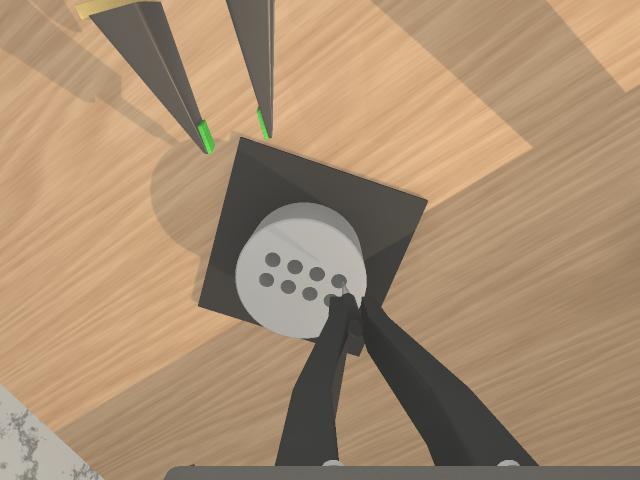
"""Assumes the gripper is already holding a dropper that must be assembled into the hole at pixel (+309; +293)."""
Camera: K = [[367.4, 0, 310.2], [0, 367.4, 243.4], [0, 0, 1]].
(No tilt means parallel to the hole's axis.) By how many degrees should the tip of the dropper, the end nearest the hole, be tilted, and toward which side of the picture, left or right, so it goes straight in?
3° to the right
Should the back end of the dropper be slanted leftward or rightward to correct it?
It should be slanted leftward.
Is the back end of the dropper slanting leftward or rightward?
It slants rightward.
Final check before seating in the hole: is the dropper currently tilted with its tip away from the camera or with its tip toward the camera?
It is tilted with its tip 6° away from the camera.
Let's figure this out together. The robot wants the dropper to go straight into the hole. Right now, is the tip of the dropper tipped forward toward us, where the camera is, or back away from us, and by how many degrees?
Back away from us, 6 degrees.
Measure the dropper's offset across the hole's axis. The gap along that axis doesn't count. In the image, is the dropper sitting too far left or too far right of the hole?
Right
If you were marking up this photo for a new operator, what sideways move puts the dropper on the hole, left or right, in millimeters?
Left, 22.3 mm
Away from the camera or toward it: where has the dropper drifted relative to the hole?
Toward it
